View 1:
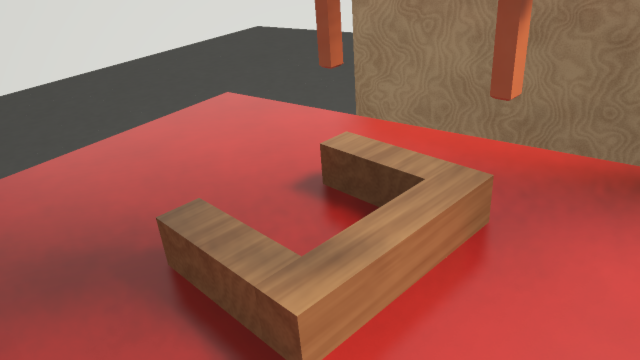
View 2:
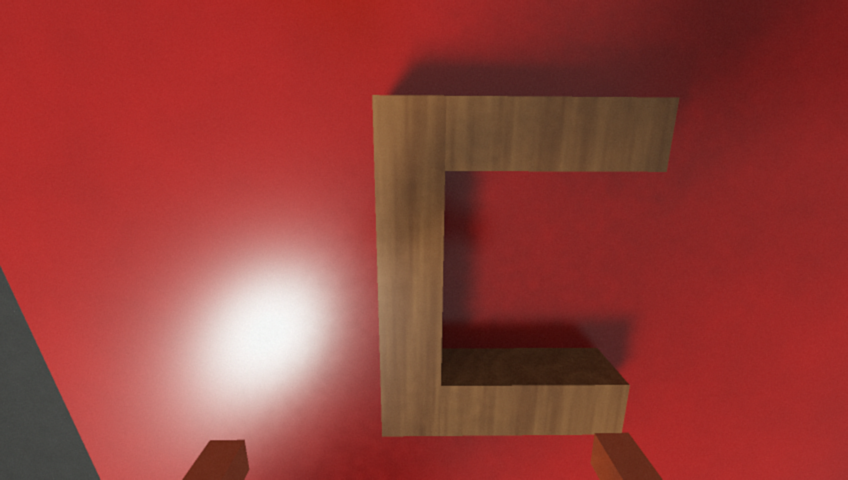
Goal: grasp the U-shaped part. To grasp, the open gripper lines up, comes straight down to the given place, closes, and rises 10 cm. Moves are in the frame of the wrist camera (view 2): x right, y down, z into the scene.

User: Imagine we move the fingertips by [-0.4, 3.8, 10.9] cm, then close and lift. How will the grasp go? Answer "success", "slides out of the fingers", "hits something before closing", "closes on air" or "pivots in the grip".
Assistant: hits something before closing

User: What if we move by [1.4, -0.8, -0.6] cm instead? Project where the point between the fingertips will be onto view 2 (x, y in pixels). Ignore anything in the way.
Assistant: [472, 429]

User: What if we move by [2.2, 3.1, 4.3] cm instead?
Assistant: [478, 464]
